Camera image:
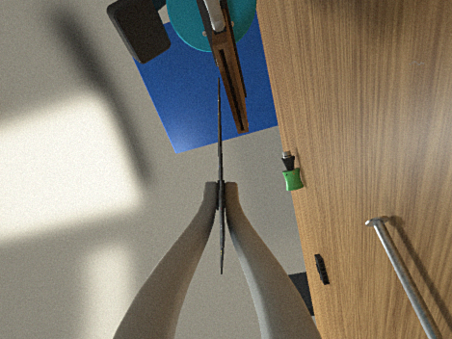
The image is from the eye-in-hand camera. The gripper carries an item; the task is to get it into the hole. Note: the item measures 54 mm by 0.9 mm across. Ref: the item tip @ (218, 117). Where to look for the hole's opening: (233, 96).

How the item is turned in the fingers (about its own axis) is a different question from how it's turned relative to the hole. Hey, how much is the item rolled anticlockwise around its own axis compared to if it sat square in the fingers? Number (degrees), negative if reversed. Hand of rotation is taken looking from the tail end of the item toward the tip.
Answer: 0
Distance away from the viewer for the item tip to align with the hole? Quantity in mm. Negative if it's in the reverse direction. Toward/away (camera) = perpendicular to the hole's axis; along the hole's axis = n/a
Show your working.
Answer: Tip at (218, 117), hole at (233, 96)
Gap along the axis ≈ 0.7 mm
Pushed straight in, it lands at (218, 116)
Its miss has a component of 18.9 px away from the viewer
Scale that way ≈ 1.36 px/mm
Offset = 18.9 / 1.36 = 13.9 mm
Final answer: -13.9
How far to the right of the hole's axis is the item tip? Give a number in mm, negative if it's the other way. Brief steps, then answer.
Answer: Tip at (218, 117), hole at (233, 96)
Gap along the axis ≈ 0.7 mm
Pushed straight in, it lands at (218, 116)
Its miss has a component of 16.1 px to the left
Scale that way ≈ 1.7 px/mm
Offset = 16.1 / 1.7 = 9.5 mm
Final answer: -9.5
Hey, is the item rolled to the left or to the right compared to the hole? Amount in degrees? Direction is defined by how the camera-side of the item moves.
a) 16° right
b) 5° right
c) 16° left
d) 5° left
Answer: a
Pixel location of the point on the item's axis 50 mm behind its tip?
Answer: (220, 186)
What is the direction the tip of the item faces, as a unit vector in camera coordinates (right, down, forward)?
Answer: [-0.03, -0.83, 0.56]
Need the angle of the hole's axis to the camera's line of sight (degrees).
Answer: 38°
